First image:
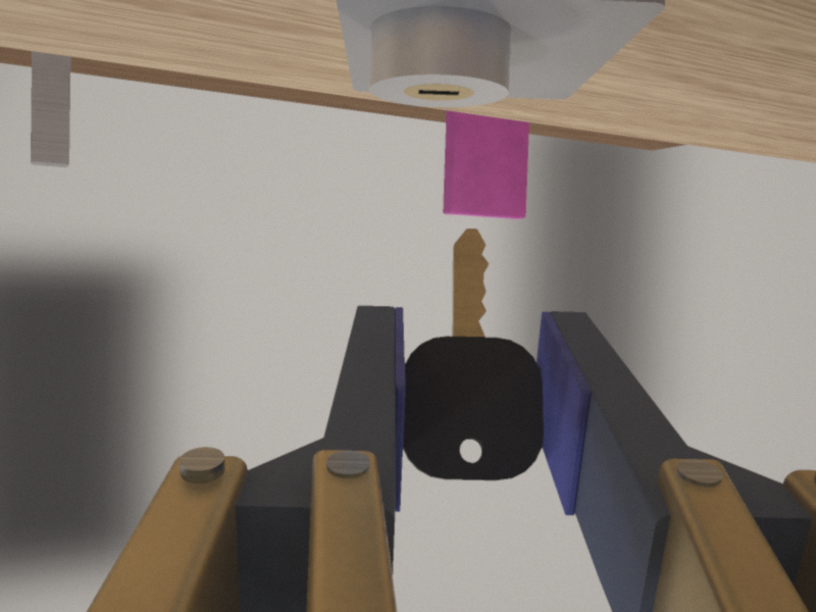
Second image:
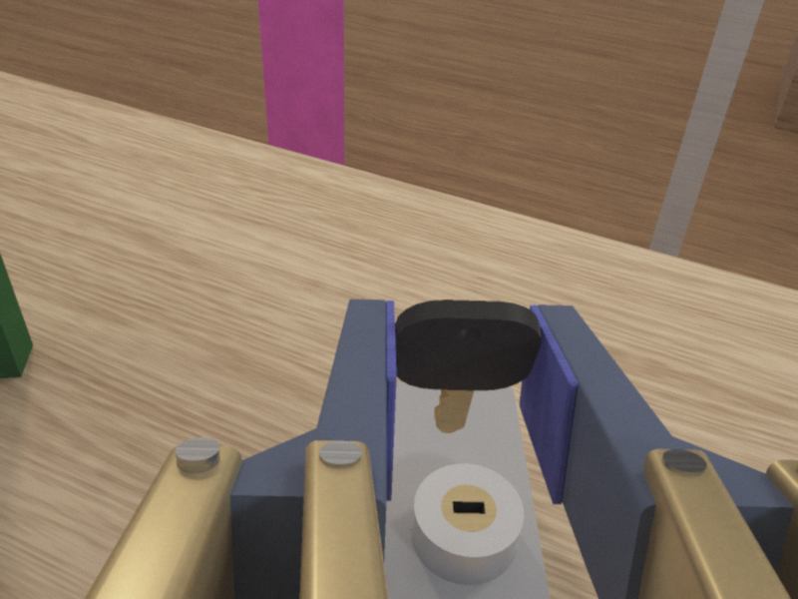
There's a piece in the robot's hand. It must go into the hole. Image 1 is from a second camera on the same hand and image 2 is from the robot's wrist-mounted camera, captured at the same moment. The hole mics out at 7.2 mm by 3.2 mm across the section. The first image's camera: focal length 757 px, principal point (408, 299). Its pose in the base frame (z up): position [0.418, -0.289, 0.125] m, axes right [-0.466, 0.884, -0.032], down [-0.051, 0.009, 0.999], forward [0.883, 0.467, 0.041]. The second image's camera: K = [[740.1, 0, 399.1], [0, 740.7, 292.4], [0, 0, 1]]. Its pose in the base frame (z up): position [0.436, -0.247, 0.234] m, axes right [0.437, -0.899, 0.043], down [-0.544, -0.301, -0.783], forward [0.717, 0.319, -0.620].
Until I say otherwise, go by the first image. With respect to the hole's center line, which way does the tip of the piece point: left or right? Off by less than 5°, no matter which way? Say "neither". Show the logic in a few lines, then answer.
Tip at (471, 230)
30 mm back along its center line: (471, 396)
If it were straight, that would be at (465, 395)
The difference has a component of 4.2 px right
At about 5.67 px/mm, that's 4.2 / 5.67 = 0.7 mm
Its tail end leans asin(0.7 / 30) = 1° that way, so its tip points left
Answer: neither
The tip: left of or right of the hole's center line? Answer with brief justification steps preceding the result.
Tip at (471, 230), hole at (438, 92)
Gap along the axis ≈ 24.1 mm
Pushed straight in, it lands at (475, 96)
Its miss has a component of 37.3 px right
Scale that way ≈ 5.62 px/mm
Offset = 37.3 / 5.62 = 6.6 mm
Answer: Right
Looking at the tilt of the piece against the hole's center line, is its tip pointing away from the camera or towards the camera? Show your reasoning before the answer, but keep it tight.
If it were straight, the piece would be seen about 87° from end-on
It's seen about 70° from end-on
Its tail end leans 87 - 70 = 17° towards the camera, so its tip points away from the camera
Answer: Away
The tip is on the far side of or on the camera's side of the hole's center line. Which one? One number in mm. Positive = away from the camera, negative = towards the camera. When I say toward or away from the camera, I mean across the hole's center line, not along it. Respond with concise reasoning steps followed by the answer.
The first image: tip at (471, 230), hole at (438, 92)
The second image: tip at (446, 427), hole at (468, 507)
Let g be the gap along the axis, d the offset away from the first image's camera, and s the offset to the right in the first image
s ≈ 6.6 mm
In the first image it looks 24.0 mm out along the axis: 0.97 g + 0.22 d - 0.01 s = 24.0
In the second image it looks 14.7 mm out along the axis: 0.59 g + 0.77 d - 0.24 s = 14.7
Solving: g = 24.2 mm, d = 2.6 mm
Answer: 2.6
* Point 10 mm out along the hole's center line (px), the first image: (436, 149)
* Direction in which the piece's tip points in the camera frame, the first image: [0.02, -0.97, 0.25]
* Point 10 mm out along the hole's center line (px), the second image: (473, 479)
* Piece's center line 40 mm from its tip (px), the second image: (470, 322)
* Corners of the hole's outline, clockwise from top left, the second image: (452, 501), (484, 502), (485, 514), (453, 513)
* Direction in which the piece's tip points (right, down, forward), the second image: [-0.04, 0.57, 0.82]
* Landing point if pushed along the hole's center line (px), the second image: (437, 499)
